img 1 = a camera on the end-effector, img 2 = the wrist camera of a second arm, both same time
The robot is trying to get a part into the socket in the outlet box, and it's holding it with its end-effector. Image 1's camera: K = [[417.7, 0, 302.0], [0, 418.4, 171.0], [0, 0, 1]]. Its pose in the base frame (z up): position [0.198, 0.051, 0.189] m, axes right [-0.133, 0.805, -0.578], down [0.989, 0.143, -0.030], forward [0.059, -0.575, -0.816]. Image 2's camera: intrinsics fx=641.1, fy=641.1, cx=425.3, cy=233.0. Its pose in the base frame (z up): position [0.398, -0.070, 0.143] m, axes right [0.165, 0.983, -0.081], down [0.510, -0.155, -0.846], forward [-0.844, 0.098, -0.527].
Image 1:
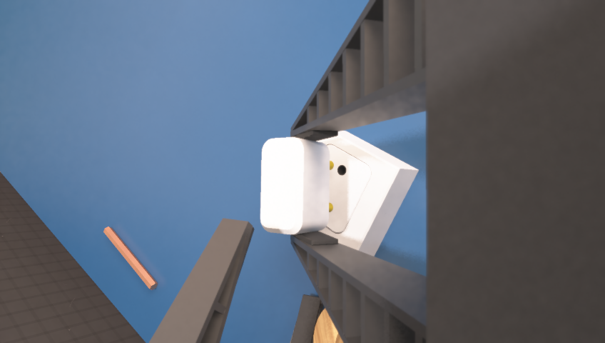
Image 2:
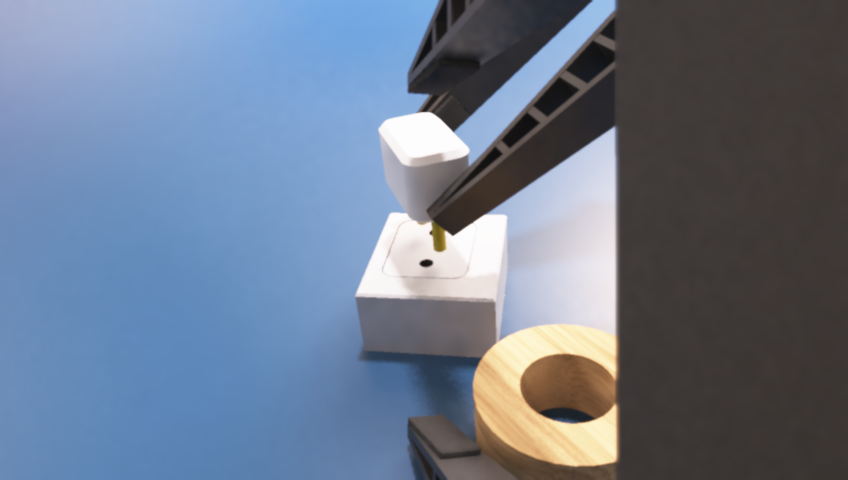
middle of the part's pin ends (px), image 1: (330, 186)
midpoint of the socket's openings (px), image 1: (333, 188)
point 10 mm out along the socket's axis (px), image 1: (321, 188)
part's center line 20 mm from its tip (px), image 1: (304, 185)
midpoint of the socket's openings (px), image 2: (431, 247)
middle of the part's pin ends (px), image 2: (431, 235)
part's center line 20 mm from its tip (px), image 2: (426, 183)
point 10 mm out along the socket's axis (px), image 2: (428, 222)
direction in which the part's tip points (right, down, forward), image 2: [0.09, 0.85, 0.52]
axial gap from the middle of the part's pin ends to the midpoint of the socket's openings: 4 mm
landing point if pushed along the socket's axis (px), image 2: (432, 245)
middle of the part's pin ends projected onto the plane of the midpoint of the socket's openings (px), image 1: (334, 186)
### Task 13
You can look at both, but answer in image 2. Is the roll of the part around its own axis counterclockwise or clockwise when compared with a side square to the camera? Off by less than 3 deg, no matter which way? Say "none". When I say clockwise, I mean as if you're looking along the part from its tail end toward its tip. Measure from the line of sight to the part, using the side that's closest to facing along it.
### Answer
counterclockwise
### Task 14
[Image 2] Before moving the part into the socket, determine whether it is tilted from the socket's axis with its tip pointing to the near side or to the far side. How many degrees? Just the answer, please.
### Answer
0 deg
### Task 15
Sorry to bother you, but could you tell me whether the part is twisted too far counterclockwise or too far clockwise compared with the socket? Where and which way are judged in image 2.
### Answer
Counterclockwise
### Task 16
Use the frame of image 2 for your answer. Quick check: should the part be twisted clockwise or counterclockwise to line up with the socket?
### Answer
clockwise
